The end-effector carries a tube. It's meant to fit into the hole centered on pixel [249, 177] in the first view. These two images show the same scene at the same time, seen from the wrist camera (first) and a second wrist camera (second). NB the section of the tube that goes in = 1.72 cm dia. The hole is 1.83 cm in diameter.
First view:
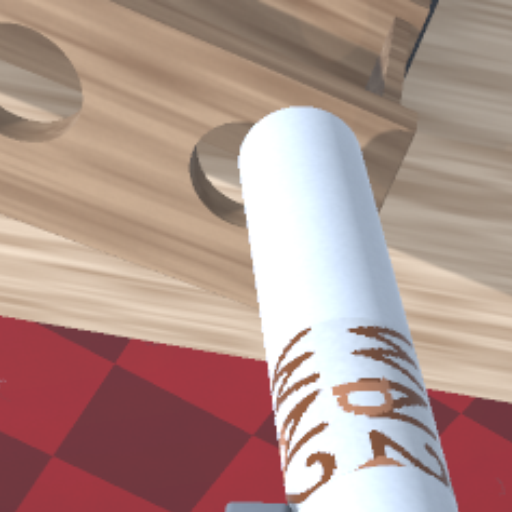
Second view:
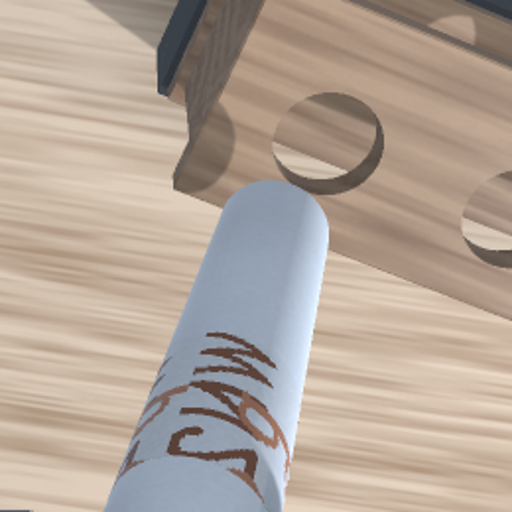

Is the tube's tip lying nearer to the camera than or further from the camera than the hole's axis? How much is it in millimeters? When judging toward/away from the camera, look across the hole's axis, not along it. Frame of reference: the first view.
Nearer, 12.1 mm
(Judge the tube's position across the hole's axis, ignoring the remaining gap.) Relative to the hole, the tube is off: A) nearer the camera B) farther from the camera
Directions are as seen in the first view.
A
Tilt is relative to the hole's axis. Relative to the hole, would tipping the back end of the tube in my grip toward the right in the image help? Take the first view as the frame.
No
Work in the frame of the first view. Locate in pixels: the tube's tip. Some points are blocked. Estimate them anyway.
[300, 159]
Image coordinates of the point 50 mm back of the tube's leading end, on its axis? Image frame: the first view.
[348, 390]
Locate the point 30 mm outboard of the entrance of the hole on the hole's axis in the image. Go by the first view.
[217, 292]
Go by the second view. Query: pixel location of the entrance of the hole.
[328, 144]
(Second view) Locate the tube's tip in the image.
[274, 228]
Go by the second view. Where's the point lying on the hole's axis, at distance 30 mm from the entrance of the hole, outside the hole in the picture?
[361, 228]
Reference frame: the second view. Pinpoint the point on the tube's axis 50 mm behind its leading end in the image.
[223, 408]
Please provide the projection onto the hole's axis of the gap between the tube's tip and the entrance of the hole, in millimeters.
11.1 mm
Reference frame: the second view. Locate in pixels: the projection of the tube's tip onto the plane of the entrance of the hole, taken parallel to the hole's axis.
[267, 197]
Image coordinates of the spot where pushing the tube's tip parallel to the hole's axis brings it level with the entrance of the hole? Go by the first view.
[309, 121]
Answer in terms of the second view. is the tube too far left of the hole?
yes
